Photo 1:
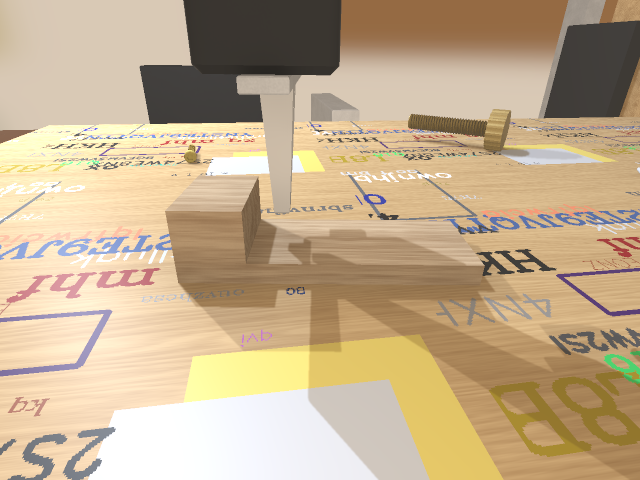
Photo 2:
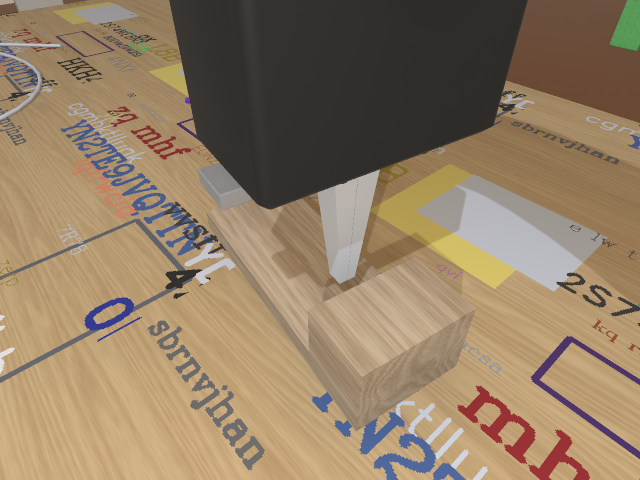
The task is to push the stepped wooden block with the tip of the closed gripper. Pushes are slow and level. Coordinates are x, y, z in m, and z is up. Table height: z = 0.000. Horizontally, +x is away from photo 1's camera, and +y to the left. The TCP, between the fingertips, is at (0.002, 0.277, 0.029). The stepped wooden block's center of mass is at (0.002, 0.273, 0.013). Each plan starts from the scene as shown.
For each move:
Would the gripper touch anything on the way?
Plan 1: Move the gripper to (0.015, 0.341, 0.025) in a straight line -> Yes.
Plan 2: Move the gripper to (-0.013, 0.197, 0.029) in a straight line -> No.
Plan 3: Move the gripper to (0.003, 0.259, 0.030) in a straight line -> No.
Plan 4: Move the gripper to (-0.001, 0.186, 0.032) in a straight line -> No.
